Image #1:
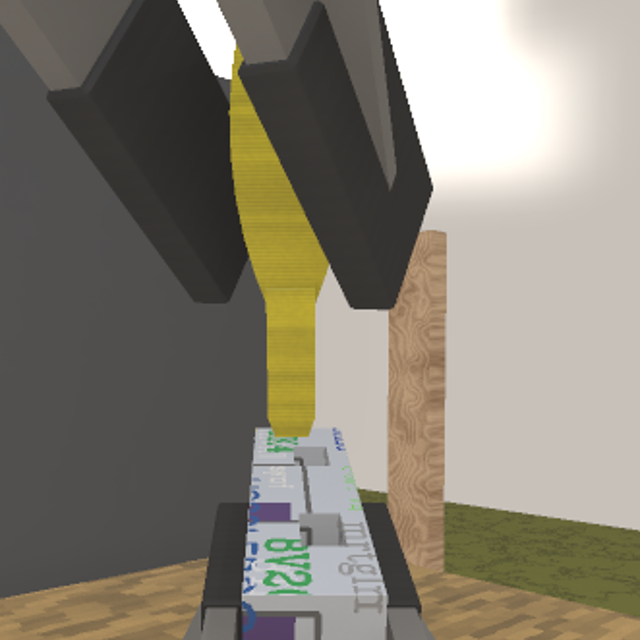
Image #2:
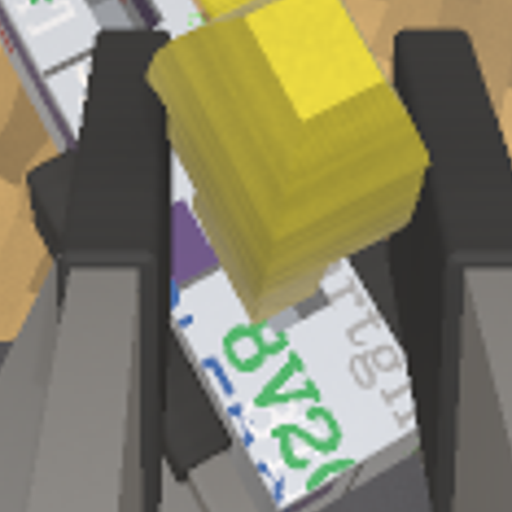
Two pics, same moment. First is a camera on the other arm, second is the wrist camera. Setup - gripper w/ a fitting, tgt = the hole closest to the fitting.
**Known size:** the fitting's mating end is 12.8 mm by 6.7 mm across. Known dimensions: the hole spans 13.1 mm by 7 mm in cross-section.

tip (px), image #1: (292, 426)
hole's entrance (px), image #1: (321, 528)
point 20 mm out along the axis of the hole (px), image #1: (323, 408)
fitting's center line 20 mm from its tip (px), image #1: (291, 294)
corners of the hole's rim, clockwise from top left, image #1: (298, 513), (340, 513), (347, 546), (300, 546)
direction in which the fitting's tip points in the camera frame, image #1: [0.02, 0.94, 0.34]
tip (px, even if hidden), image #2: (250, 258)
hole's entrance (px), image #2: (272, 266)
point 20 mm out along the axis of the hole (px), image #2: (284, 210)
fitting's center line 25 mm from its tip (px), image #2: (269, 195)
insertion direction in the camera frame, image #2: [-0.03, 0.48, 0.87]
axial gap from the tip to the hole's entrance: 17.7 mm
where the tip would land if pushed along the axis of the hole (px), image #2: (242, 304)
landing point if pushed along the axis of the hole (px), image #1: (291, 533)
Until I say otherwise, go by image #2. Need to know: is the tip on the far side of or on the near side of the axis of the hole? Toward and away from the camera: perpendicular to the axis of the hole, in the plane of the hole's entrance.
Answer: near side
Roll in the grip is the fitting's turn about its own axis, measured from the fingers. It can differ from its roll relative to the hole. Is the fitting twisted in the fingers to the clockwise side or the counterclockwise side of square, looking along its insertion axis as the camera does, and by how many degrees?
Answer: the counterclockwise side, 27.5 degrees
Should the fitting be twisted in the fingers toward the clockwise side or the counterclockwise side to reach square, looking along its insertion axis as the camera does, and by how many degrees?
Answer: the clockwise side, 27.5 degrees
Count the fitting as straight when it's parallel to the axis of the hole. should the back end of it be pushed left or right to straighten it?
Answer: left
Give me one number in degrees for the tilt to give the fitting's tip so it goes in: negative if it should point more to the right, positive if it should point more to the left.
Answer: -1.8°
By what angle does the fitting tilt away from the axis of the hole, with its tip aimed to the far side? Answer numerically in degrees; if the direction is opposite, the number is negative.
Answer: 3.3
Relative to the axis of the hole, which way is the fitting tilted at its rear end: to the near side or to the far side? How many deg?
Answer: 3.3° to the near side
